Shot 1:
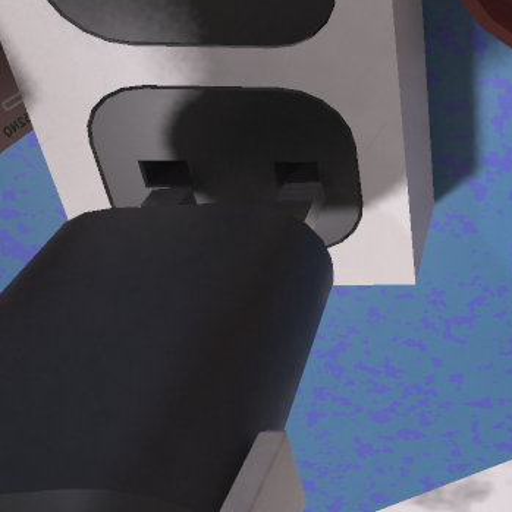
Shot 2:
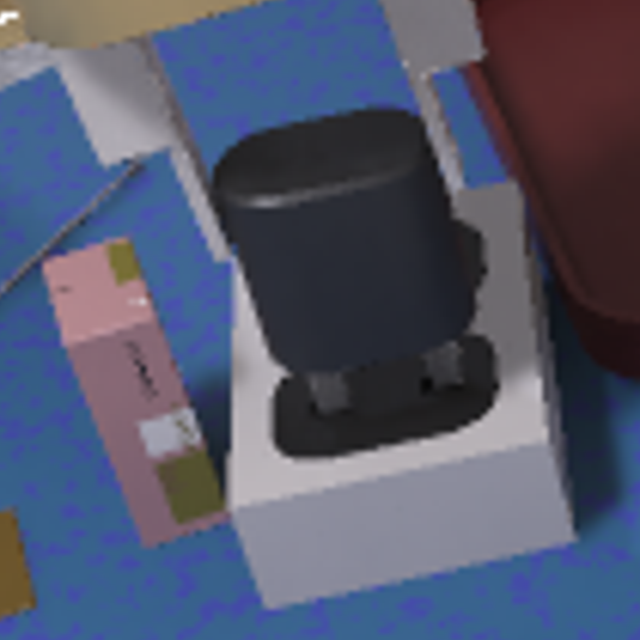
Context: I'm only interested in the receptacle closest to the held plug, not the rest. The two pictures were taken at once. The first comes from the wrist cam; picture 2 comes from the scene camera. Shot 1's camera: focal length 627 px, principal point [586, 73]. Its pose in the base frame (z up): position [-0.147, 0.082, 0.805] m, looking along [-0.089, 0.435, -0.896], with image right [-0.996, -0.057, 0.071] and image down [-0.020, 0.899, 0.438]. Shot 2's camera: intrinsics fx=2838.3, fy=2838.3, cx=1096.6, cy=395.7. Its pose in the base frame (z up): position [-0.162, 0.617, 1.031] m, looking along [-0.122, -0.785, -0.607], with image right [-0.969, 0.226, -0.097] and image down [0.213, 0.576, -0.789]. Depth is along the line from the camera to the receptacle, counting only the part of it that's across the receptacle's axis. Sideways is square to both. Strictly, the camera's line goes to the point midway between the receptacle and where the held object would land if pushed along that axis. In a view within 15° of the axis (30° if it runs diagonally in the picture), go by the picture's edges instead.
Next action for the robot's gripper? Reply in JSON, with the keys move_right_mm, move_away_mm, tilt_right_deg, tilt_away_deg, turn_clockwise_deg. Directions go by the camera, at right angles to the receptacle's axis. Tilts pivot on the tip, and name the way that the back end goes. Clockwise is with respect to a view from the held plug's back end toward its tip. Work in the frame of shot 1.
{"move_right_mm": -3.2, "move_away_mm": -1.0, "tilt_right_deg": -3, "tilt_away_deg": -2, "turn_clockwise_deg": 3}
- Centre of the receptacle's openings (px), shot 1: [231, 174]
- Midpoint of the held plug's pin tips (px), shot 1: [242, 192]
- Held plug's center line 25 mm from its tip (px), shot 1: [174, 307]
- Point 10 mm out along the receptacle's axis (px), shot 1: [205, 210]
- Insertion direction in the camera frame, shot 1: [-0.07, -0.44, 0.90]
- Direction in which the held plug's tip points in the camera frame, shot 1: [-0.09, -0.49, 0.87]
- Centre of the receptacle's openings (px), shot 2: [384, 394]
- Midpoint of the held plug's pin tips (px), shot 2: [393, 393]
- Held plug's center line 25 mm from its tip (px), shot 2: [363, 292]
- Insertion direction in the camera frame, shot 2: [0.10, 0.79, 0.61]
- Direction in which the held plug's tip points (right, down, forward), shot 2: [0.06, 0.76, 0.65]
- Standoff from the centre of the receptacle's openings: 1.6 mm
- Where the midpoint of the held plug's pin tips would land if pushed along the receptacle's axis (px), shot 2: [395, 399]
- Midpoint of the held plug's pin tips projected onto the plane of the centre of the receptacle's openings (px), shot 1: [246, 187]
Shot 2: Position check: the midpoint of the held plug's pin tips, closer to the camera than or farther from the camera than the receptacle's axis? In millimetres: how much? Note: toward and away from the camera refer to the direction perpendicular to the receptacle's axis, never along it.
2.9 mm closer
